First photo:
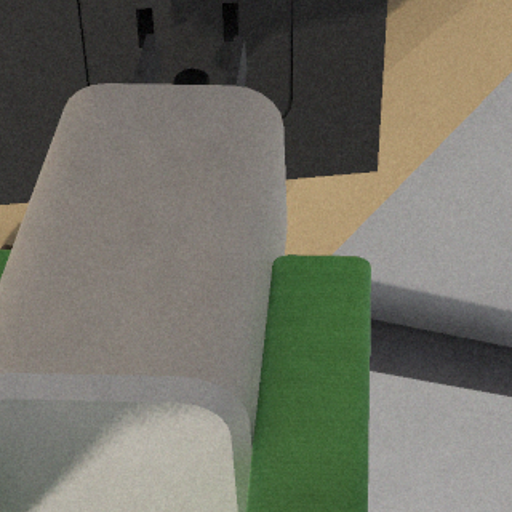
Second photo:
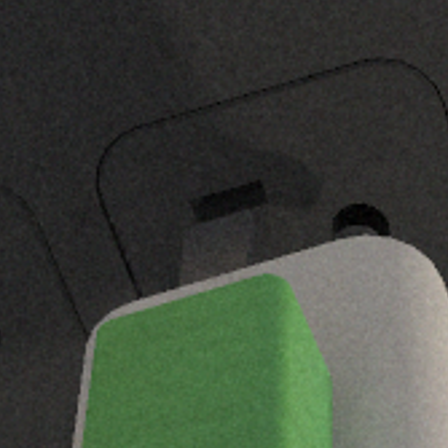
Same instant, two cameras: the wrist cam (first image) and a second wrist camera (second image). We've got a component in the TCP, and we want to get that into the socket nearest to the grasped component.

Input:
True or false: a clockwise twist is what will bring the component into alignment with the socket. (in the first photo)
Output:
True

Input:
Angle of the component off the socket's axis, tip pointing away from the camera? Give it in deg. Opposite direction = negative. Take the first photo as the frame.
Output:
0

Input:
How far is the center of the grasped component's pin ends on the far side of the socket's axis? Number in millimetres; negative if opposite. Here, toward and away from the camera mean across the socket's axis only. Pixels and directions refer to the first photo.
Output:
0.3

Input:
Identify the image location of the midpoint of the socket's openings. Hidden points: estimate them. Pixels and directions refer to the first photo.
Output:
[190, 52]

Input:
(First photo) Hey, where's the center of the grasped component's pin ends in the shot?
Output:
[200, 78]

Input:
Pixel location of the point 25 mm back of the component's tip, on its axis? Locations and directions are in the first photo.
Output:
[173, 199]

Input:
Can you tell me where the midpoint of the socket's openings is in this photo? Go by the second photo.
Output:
[301, 247]

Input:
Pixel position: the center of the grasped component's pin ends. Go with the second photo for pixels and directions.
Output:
[296, 262]

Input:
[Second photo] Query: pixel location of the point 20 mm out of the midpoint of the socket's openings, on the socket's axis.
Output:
[288, 344]

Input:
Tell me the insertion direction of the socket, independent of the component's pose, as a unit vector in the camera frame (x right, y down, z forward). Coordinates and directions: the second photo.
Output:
[0.05, -0.57, 0.82]

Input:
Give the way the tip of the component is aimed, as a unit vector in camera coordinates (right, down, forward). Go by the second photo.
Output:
[-0.01, -0.70, 0.71]

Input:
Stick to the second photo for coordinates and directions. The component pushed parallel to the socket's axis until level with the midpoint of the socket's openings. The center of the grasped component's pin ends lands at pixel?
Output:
[300, 235]

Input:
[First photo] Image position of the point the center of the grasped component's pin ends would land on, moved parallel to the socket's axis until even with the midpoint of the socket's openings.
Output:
[198, 53]
